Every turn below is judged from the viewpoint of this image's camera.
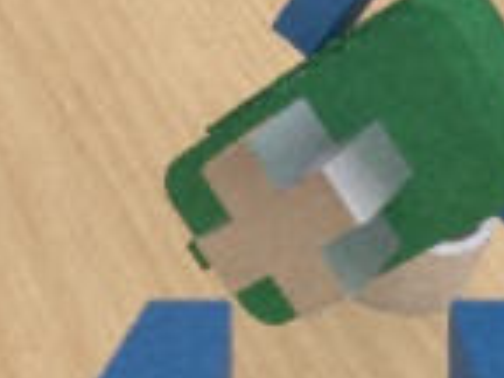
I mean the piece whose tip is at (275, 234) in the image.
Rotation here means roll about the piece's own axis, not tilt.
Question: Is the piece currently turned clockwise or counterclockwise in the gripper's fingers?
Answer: clockwise
